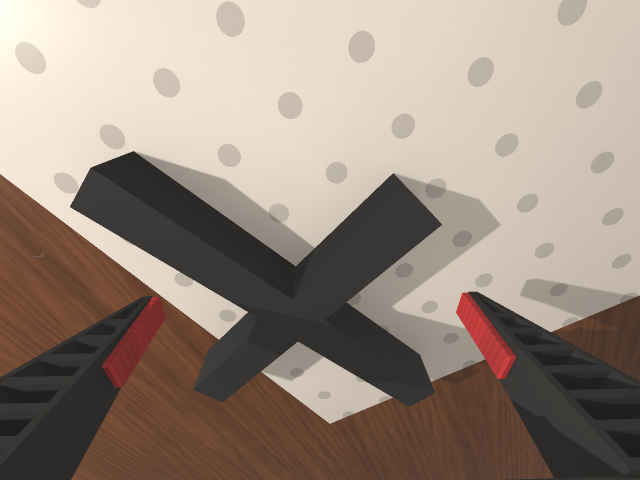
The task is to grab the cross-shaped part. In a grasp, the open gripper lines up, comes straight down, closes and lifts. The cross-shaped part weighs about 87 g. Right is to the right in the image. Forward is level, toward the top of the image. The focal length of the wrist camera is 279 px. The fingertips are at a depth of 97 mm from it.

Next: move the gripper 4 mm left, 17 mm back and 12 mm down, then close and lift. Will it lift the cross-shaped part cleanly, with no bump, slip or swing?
Yes.
